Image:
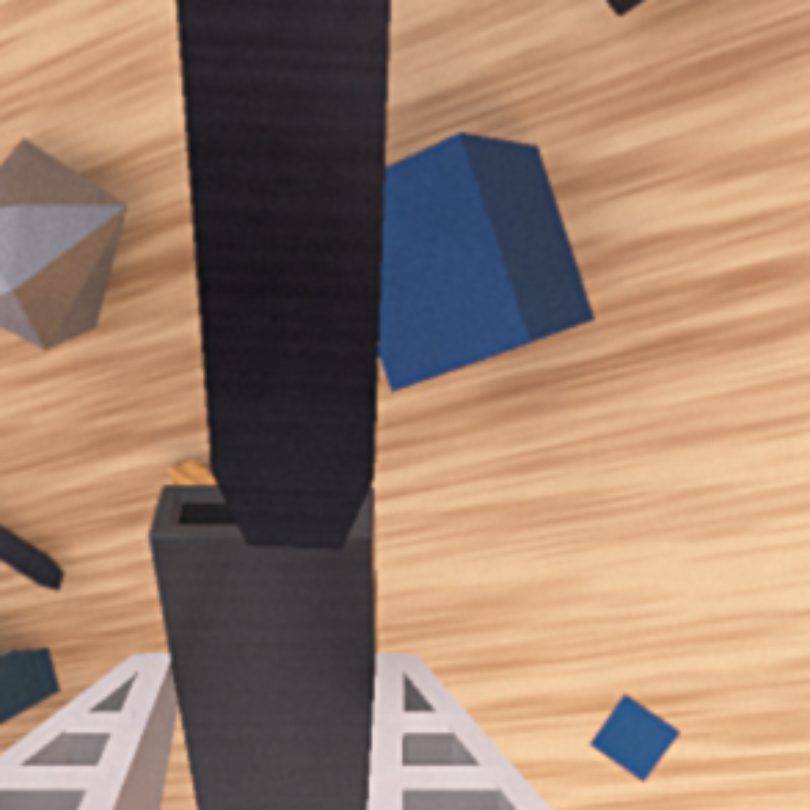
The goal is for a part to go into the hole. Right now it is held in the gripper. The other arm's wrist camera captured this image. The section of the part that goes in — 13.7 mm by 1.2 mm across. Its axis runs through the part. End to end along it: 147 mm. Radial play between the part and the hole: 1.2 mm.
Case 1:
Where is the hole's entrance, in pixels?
[263, 507]

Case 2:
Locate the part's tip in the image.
[295, 545]

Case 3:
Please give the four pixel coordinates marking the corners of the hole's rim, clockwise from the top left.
[182, 496], [349, 496], [347, 519], [176, 519]

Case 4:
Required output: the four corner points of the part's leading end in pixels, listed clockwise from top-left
[248, 541], [342, 544], [342, 549], [247, 545]

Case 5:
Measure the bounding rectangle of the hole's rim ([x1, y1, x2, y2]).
[176, 496, 349, 519]

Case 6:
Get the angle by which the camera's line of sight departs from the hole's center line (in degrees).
53.6°

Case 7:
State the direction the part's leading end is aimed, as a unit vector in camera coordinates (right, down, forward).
[-0.05, 0.77, 0.64]

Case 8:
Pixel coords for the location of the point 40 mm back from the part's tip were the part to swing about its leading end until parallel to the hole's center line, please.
[257, 75]

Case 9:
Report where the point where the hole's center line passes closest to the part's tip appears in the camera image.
[262, 491]

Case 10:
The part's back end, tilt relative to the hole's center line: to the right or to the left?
Right

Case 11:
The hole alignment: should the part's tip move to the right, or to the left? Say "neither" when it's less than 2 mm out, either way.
Left

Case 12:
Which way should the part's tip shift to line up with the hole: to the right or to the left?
Left

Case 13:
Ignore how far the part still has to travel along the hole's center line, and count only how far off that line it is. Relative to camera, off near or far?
Near

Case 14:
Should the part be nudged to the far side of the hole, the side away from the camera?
Yes

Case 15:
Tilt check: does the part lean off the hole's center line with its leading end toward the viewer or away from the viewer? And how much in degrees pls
Away, 0.9°
